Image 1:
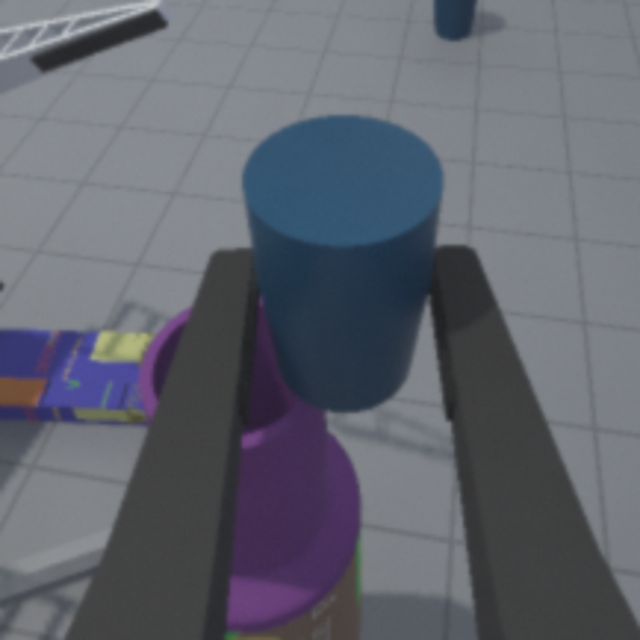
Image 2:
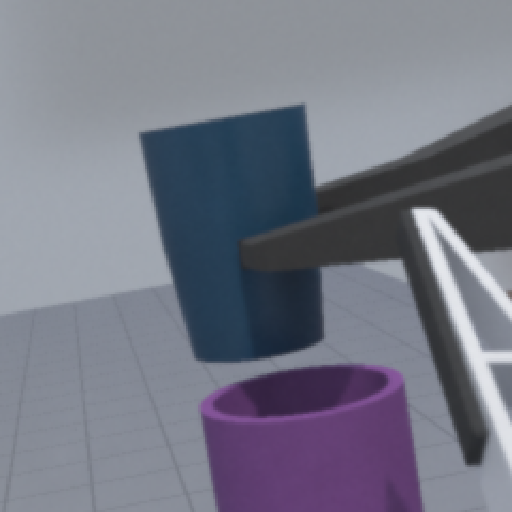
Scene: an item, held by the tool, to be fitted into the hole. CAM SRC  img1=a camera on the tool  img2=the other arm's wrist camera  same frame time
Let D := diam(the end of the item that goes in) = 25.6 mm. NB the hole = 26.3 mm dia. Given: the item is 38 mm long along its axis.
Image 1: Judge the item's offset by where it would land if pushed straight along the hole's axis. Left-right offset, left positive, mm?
-18 mm

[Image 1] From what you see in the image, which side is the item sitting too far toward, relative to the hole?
The right

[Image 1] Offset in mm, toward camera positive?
3 mm

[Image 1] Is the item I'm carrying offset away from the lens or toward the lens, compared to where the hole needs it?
It's offset toward the lens.
